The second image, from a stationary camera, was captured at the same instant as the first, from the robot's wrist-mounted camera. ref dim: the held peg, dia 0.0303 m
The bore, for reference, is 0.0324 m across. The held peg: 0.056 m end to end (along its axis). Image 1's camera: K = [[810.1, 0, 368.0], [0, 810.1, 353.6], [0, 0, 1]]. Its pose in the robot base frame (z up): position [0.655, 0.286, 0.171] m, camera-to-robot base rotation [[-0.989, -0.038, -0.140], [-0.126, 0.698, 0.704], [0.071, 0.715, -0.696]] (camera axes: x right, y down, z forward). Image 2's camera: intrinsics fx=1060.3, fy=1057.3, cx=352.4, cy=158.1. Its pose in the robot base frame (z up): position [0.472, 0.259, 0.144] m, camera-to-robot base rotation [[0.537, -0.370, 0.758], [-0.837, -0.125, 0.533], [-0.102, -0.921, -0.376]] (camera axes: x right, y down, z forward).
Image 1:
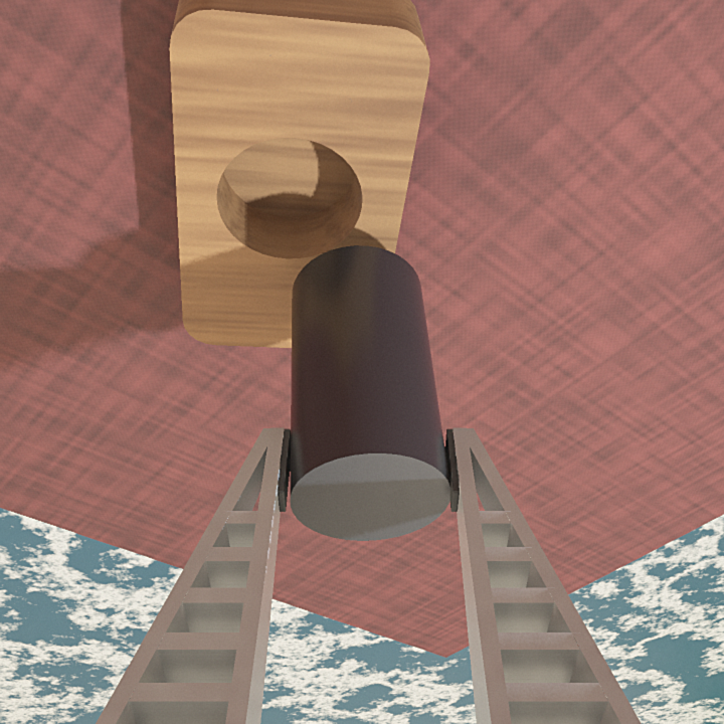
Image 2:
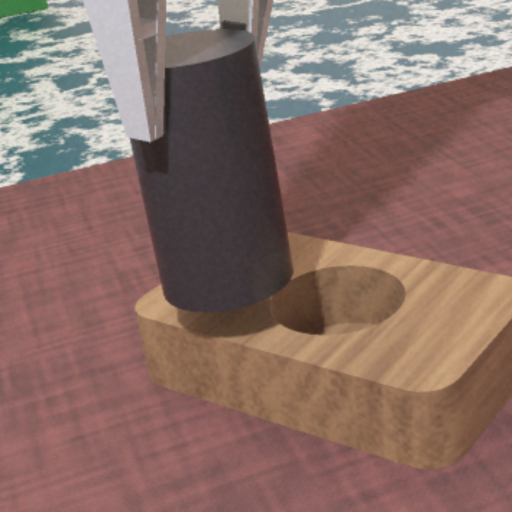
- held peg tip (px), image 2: [228, 279]

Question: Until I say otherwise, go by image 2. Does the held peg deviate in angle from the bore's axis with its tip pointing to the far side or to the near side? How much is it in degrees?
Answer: 2 degrees to the near side

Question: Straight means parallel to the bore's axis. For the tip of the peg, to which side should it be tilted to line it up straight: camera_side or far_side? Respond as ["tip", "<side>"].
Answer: ["tip", "far_side"]
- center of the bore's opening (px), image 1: [290, 202]
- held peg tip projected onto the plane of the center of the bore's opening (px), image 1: [354, 268]
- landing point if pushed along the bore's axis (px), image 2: [234, 316]
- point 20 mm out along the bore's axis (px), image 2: [328, 222]

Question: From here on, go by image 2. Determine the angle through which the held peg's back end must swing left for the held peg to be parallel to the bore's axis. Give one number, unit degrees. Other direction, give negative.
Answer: -1
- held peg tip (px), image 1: [356, 295]
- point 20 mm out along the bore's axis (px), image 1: [290, 258]
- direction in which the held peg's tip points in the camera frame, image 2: [0.13, 0.93, 0.35]
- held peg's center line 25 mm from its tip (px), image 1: [362, 376]
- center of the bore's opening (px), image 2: [337, 298]
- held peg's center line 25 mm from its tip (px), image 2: [209, 180]

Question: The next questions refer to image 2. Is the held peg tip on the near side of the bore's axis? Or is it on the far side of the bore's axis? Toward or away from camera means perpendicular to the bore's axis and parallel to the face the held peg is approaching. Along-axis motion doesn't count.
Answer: near side
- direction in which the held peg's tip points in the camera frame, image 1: [-0.06, -0.74, 0.67]

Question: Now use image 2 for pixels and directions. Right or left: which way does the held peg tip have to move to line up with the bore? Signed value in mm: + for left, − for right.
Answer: -24.5

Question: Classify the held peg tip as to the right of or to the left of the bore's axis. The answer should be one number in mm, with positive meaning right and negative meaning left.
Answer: -24.5

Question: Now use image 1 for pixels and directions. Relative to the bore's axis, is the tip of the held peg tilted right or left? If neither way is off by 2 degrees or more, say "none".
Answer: none

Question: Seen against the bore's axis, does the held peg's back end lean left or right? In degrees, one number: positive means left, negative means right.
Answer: 1
